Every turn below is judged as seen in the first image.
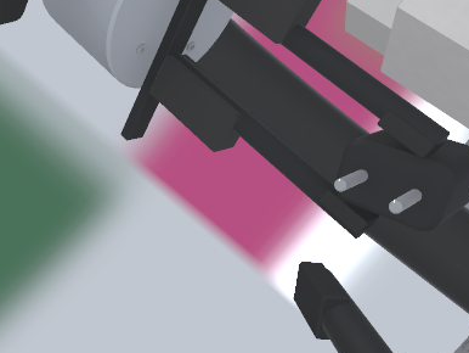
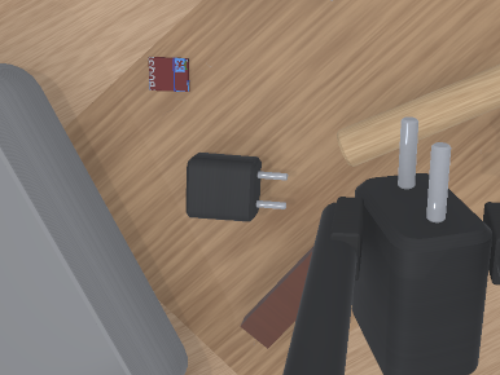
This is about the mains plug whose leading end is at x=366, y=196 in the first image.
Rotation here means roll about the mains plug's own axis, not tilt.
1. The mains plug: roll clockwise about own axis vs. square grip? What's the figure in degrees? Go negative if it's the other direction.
-20
